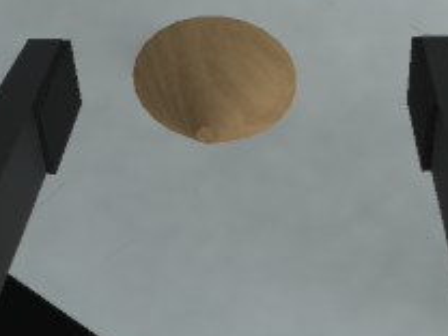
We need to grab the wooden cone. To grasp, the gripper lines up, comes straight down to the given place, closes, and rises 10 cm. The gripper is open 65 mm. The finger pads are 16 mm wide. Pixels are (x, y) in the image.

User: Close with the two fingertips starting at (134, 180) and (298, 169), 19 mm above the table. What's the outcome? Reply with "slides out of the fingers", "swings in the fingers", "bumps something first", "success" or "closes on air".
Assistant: closes on air
